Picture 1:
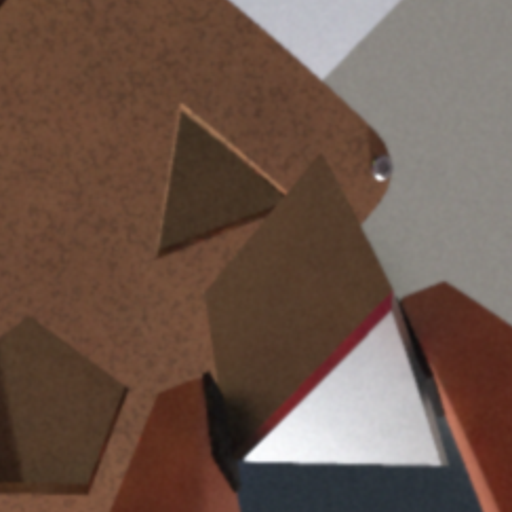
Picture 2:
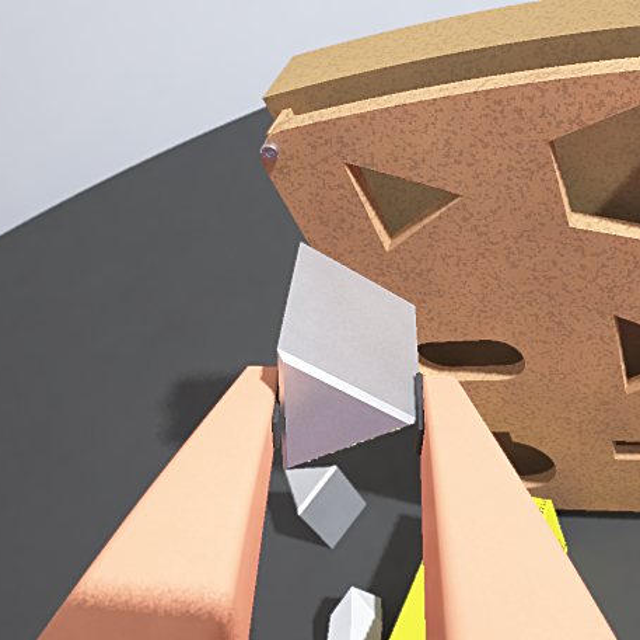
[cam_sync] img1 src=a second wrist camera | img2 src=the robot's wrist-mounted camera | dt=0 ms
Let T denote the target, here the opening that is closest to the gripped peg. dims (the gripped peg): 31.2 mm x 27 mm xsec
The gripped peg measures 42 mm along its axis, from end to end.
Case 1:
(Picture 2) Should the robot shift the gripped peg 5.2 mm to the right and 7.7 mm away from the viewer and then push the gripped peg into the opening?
No. Swing the gripped peg's rear end 9° to the left and 19° away from the viewer, pivoting on its leading end. Roll it 23° anticlockwise, as seen from its rear end. Then make that move, and push it straight in.
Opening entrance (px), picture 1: (212, 188)
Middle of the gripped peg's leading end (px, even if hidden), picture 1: (302, 248)
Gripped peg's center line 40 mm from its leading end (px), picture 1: (356, 405)
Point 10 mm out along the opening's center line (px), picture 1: (221, 192)
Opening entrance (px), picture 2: (397, 204)
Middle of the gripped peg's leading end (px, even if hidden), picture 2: (339, 299)
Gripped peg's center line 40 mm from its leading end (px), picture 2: (327, 412)
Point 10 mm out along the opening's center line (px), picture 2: (388, 227)
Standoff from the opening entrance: 46.8 mm
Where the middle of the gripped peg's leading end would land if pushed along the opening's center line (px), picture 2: (387, 179)
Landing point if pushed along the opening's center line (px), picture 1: (242, 217)
